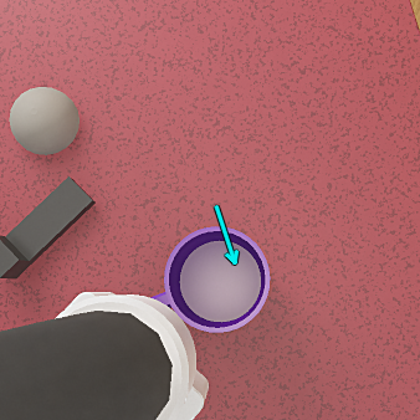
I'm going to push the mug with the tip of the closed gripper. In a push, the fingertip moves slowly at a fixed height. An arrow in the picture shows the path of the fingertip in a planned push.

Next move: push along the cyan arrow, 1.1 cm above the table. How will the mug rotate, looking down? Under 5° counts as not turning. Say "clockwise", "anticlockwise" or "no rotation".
clockwise
